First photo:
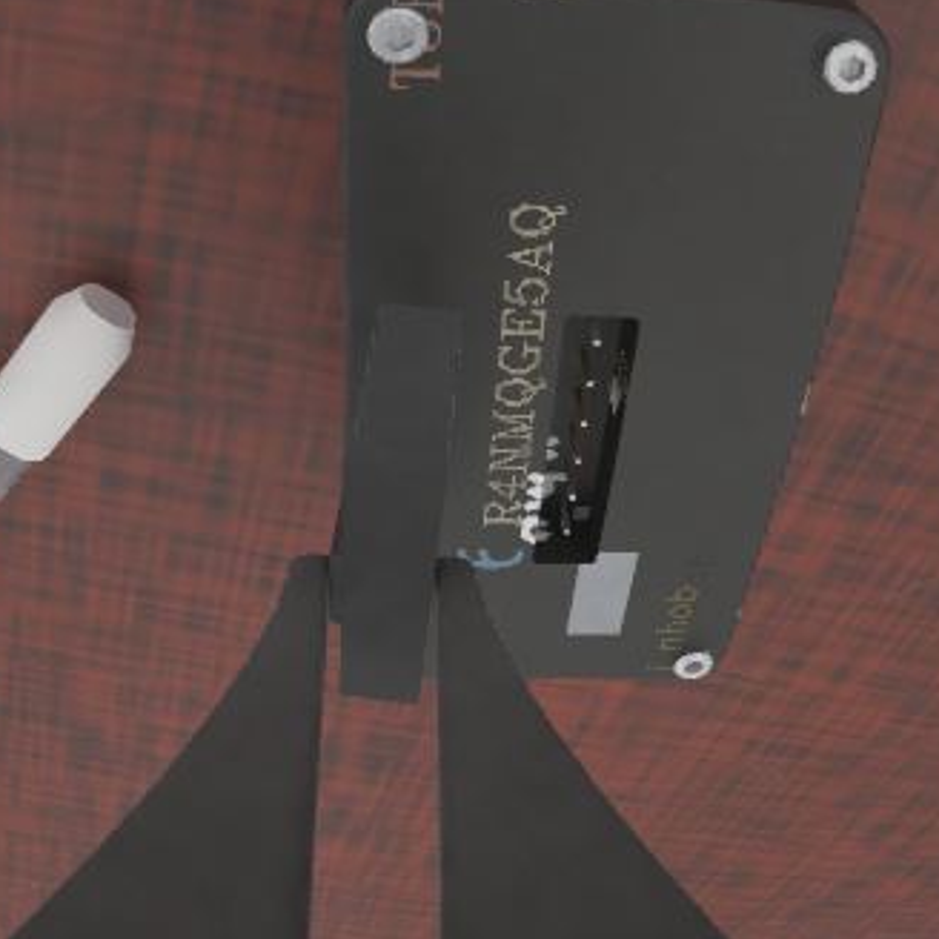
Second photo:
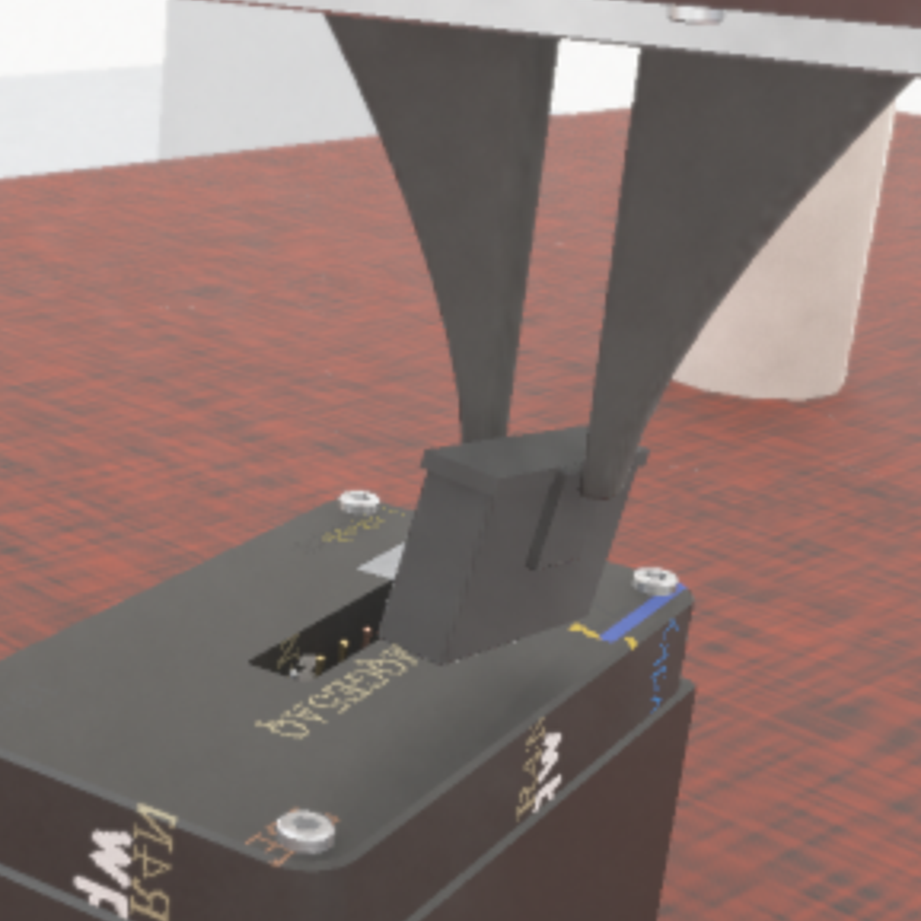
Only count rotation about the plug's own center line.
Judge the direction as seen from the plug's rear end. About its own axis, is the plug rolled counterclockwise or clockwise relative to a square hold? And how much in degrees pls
Clockwise, 1°
